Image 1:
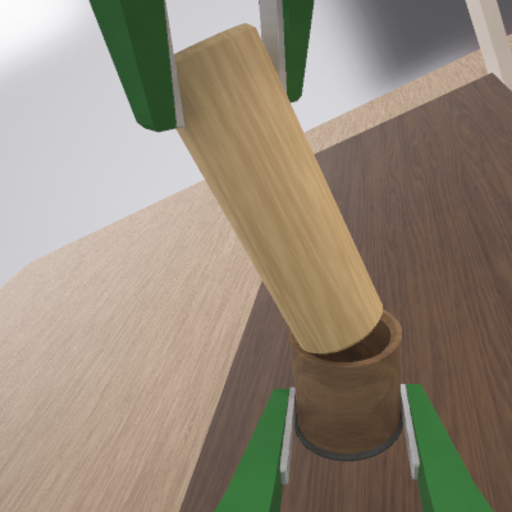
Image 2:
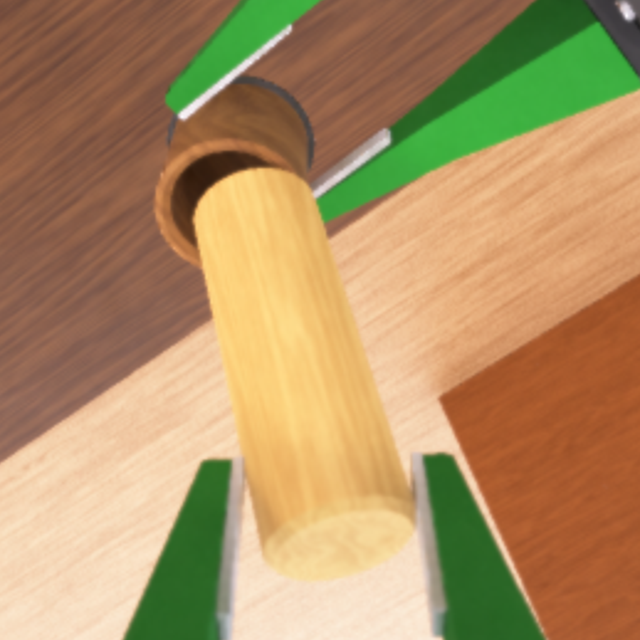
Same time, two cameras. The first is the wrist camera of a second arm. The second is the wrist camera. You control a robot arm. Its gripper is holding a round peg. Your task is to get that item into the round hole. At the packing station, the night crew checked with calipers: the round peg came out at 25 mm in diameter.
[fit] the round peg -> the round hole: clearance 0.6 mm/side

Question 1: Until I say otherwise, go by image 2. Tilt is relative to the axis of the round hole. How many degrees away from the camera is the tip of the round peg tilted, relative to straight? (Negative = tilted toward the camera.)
-15°
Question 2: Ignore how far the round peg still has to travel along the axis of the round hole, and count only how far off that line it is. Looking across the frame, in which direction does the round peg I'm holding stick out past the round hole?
To the right.
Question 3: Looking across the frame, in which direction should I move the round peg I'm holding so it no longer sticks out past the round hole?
To the left.
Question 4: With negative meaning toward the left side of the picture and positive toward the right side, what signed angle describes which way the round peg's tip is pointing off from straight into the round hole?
-15°
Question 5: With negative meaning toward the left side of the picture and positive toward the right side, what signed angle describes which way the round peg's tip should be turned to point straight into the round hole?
+15°
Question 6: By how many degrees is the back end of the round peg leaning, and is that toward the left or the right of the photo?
15°, toward the right.
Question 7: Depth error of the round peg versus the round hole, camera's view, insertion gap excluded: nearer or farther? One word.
nearer
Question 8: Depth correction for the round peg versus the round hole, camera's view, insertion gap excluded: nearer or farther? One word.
farther
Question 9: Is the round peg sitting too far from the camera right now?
No
